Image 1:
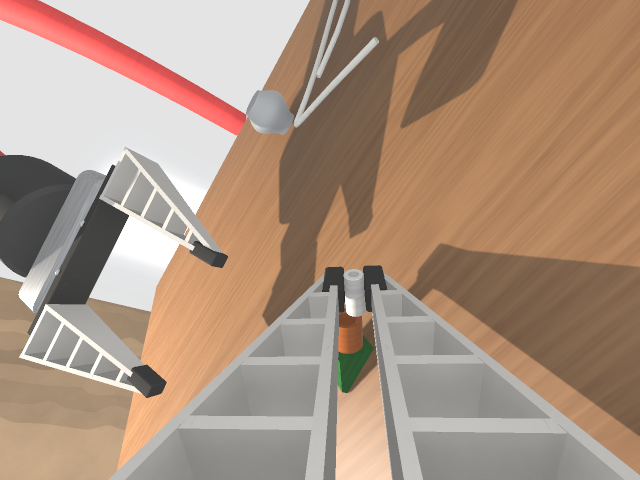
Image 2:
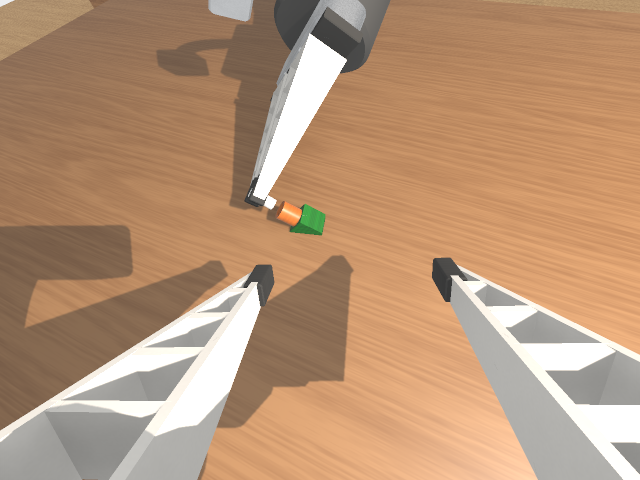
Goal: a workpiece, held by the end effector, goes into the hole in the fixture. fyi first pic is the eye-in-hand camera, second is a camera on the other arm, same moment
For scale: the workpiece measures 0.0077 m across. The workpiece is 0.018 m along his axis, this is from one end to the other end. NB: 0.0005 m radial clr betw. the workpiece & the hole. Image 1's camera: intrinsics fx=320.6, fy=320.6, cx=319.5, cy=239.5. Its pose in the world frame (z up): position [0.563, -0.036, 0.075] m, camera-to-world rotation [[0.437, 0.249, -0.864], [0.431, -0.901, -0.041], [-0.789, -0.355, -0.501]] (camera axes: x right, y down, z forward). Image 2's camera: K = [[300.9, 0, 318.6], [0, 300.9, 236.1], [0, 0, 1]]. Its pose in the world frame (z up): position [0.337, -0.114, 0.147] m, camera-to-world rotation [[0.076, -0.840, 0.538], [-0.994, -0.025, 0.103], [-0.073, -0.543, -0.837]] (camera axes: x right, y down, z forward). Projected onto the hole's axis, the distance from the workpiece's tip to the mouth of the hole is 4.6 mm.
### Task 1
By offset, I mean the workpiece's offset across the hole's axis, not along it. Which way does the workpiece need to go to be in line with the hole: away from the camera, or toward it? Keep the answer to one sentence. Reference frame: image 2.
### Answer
It needs to go toward the camera.
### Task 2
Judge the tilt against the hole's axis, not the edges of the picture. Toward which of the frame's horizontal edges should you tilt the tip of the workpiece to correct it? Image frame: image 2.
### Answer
Toward the top edge
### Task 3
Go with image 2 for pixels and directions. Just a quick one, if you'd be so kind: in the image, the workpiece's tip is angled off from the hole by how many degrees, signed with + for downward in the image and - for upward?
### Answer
+4°
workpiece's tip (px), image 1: [355, 310]
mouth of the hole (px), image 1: [346, 317]
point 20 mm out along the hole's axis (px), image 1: [343, 276]
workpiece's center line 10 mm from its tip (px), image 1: [354, 290]
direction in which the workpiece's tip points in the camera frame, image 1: [0.10, 0.89, 0.45]
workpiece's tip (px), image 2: [273, 204]
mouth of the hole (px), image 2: [280, 209]
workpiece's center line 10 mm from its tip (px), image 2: [260, 197]
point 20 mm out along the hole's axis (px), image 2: [253, 196]
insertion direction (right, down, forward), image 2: [0.84, 0.41, 0.37]
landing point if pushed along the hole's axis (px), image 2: [279, 207]
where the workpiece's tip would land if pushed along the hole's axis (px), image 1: [356, 319]
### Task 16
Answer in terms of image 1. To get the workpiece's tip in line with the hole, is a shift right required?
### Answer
no
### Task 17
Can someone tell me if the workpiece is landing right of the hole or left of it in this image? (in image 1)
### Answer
It's landing right of it.
